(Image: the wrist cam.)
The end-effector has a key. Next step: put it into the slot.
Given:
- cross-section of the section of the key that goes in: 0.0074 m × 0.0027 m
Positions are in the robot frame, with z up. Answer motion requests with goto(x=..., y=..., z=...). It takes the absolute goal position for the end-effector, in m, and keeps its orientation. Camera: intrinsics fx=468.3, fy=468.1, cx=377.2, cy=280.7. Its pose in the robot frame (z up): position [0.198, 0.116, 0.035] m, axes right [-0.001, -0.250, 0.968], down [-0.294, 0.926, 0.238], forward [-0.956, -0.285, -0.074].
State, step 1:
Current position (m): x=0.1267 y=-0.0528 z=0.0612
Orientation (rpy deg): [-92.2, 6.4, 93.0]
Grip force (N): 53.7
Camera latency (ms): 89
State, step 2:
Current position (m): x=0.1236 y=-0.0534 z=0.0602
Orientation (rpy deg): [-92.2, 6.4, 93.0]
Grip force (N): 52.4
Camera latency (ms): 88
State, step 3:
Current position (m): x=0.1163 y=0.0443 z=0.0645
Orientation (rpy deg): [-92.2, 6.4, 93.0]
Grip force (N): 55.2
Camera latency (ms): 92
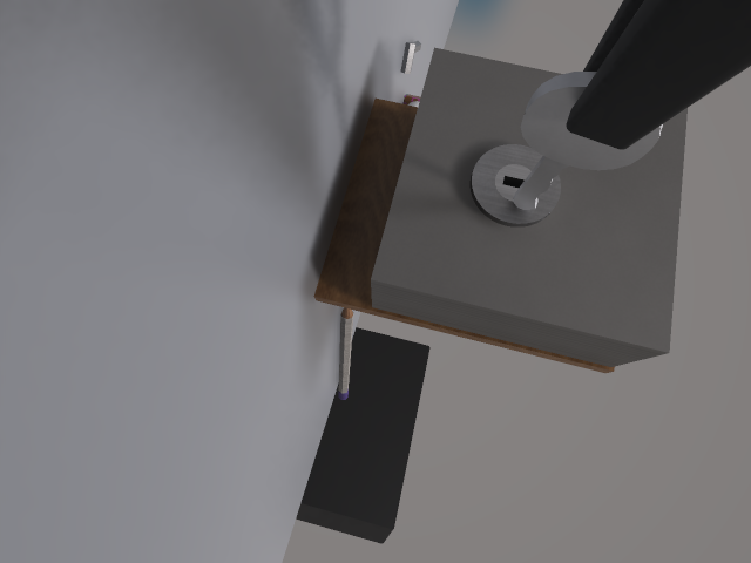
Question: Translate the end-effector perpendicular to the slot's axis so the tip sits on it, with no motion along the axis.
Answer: goto(x=0.1163, y=0.0369, z=0.0615)
